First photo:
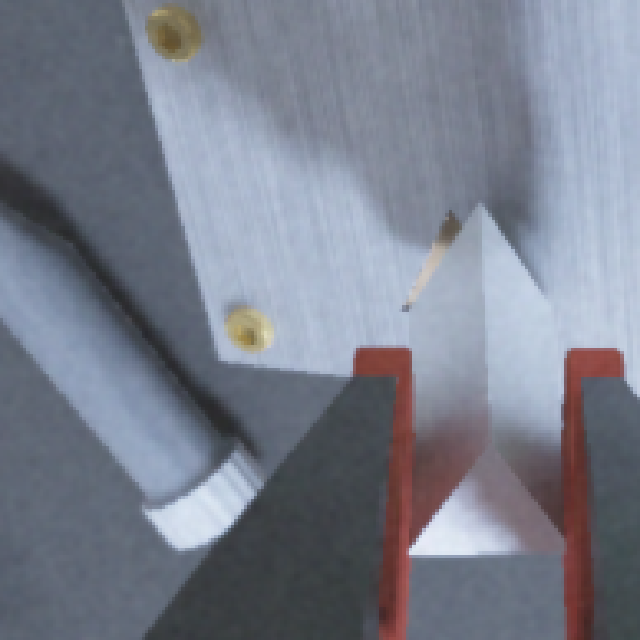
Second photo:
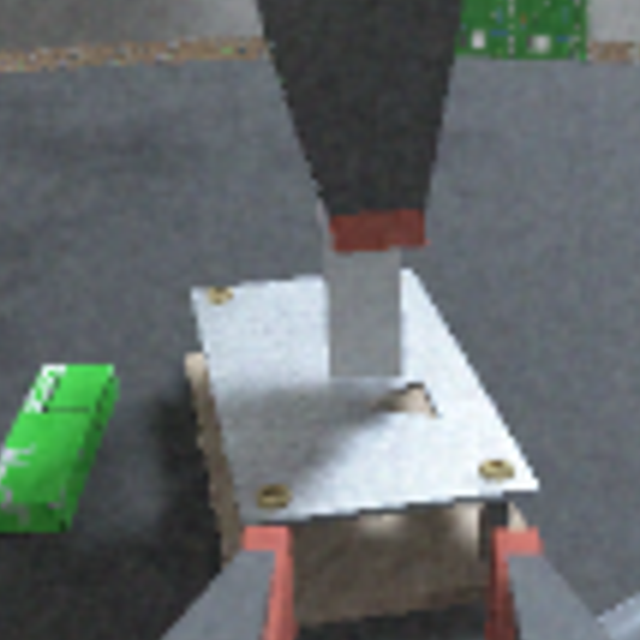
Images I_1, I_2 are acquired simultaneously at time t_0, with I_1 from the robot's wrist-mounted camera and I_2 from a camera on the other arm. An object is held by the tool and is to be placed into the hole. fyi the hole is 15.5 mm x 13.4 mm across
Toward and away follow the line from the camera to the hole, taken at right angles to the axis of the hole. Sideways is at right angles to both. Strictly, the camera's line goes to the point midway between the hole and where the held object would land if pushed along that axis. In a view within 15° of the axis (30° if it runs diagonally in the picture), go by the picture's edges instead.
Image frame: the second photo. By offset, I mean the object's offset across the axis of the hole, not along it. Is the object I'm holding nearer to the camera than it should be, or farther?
It's farther than it should be.
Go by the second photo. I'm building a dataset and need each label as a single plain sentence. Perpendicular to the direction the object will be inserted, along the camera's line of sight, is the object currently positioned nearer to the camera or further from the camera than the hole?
It is positioned further from the camera.
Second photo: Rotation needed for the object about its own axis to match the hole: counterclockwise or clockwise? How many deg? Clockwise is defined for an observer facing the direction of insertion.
counterclockwise, 7 degrees
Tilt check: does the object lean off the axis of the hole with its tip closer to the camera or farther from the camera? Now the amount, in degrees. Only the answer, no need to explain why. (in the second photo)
closer, 22 degrees
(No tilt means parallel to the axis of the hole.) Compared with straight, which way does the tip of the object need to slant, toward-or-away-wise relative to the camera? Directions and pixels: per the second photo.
Away from the camera
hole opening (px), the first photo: (460, 283)
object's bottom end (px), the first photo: (480, 273)
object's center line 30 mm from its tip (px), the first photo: (488, 463)
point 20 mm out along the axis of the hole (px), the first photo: (387, 392)
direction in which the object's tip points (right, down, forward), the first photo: [-0.03, -0.69, 0.73]
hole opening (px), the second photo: (405, 401)
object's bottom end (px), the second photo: (377, 373)
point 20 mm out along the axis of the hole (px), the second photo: (404, 296)
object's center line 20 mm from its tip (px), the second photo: (372, 259)
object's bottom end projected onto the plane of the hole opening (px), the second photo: (377, 392)
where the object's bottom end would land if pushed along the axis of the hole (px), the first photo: (492, 253)
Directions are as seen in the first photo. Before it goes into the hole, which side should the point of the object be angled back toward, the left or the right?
It should be angled back toward the right.
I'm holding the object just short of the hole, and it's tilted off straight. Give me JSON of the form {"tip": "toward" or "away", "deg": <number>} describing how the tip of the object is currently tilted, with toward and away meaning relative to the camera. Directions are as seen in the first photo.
{"tip": "away", "deg": 11}
